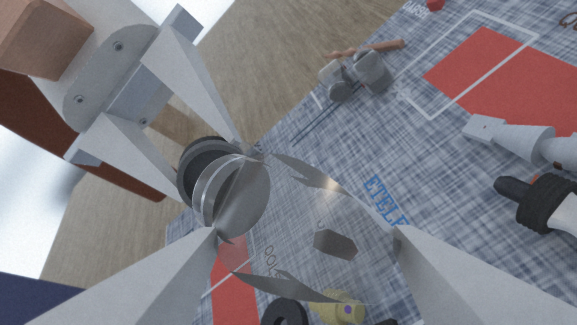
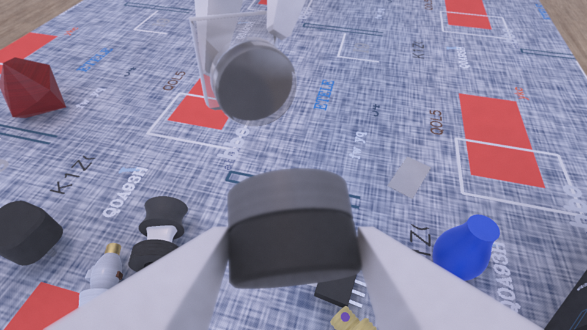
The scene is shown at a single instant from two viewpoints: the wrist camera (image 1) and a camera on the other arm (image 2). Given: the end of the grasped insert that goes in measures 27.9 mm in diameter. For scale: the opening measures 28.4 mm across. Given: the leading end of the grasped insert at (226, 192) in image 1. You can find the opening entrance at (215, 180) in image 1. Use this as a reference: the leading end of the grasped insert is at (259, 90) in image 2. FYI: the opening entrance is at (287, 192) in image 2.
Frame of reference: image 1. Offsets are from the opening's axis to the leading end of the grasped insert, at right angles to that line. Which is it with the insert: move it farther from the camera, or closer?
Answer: Move it farther from the camera, 6 mm.

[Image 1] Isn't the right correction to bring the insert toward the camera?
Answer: No

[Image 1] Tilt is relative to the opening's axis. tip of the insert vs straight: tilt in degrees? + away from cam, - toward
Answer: -12°

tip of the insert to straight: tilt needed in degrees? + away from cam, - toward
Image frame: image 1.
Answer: +12°

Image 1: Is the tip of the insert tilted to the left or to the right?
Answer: The tip is tilted to the left.
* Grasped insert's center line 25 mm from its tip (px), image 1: (277, 217)
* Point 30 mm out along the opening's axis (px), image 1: (221, 203)
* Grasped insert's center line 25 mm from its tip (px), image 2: (241, 65)
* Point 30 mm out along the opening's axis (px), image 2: (278, 107)
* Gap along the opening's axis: 36 mm
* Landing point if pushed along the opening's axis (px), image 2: (266, 191)
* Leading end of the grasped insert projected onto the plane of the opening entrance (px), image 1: (218, 167)

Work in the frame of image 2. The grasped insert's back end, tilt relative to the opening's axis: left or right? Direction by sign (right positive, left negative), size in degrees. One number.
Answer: -15

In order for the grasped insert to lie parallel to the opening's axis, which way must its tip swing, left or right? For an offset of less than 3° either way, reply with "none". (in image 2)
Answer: Left

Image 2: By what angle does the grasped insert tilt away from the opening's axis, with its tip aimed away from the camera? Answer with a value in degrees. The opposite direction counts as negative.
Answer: -28

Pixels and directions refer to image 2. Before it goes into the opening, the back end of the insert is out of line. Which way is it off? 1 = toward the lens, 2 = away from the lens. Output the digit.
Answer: 2
